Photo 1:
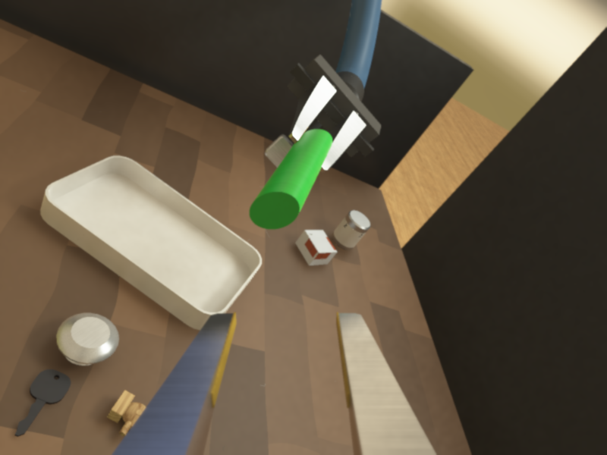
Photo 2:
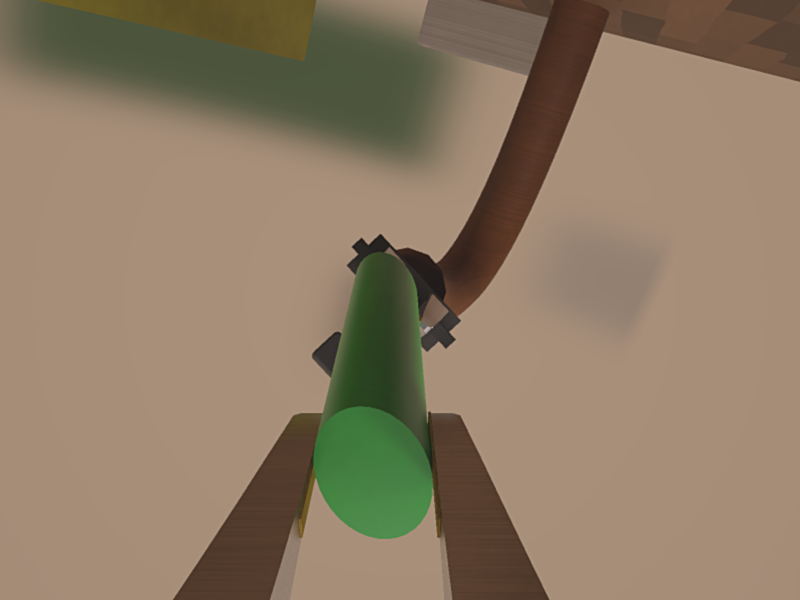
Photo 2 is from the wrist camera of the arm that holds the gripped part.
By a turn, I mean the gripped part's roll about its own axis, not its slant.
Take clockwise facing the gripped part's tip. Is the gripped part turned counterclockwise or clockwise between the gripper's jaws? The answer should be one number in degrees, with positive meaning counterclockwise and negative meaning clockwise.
-17

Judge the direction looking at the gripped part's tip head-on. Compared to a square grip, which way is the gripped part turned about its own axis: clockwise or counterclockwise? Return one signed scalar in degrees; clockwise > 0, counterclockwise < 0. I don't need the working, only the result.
17

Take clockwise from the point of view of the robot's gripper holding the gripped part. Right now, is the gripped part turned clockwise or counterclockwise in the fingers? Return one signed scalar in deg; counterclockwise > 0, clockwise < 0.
17
